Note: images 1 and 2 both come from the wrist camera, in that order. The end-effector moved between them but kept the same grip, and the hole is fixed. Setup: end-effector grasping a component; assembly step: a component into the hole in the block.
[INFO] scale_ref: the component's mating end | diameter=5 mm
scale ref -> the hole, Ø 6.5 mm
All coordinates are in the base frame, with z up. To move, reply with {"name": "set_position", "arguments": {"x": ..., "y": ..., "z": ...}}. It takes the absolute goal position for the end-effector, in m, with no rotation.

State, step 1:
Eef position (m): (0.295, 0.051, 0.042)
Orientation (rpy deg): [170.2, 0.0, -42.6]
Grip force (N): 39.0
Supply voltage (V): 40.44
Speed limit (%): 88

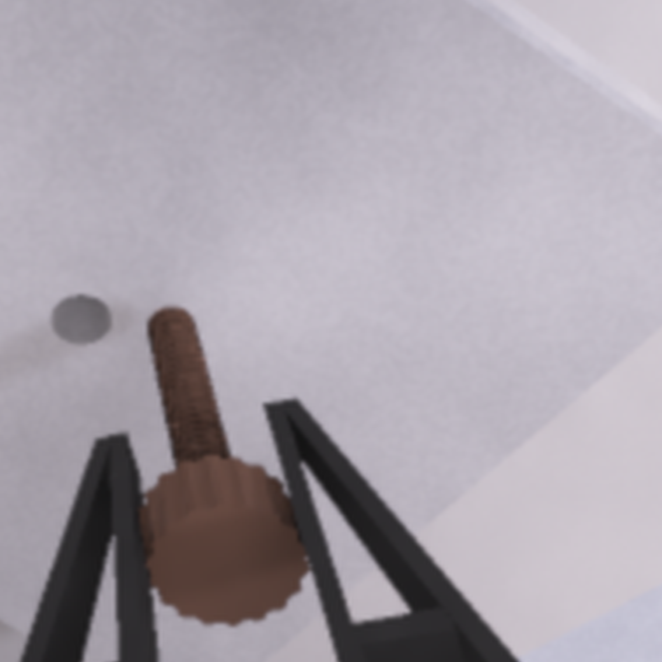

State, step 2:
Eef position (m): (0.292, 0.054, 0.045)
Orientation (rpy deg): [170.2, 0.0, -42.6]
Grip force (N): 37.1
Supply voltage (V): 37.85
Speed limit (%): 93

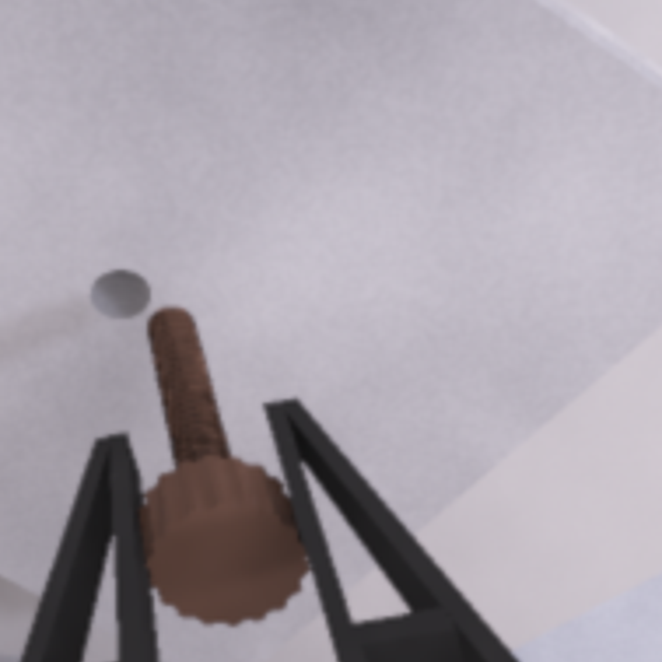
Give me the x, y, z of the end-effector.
(0.292, 0.054, 0.045)
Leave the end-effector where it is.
{"name": "set_position", "arguments": {"x": 0.292, "y": 0.054, "z": 0.045}}
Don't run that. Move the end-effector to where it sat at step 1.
{"name": "set_position", "arguments": {"x": 0.295, "y": 0.051, "z": 0.042}}
